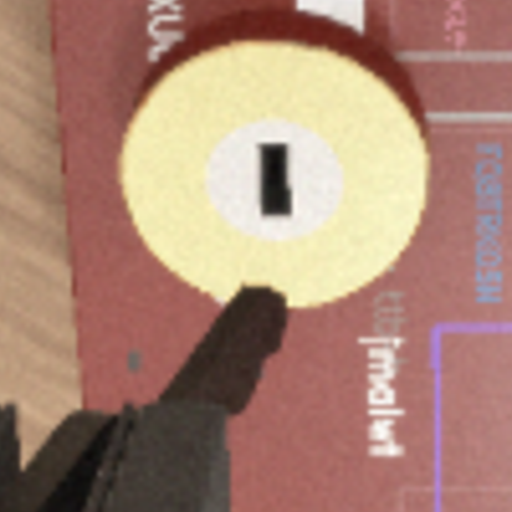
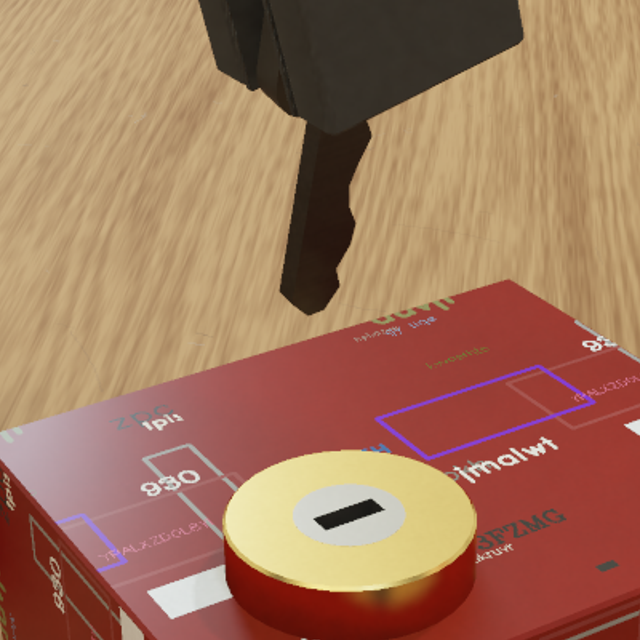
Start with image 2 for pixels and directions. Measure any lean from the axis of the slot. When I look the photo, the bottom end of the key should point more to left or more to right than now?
right

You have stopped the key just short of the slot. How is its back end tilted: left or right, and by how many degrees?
Right, 9°

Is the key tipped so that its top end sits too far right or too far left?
right

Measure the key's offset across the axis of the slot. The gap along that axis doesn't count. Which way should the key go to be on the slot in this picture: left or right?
right

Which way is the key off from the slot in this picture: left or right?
left

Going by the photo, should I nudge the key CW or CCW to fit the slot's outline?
Nudge it 6° CW.

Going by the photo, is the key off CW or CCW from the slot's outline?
It's off 6° CCW.

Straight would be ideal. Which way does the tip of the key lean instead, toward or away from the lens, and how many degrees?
Away from the lens, 15°
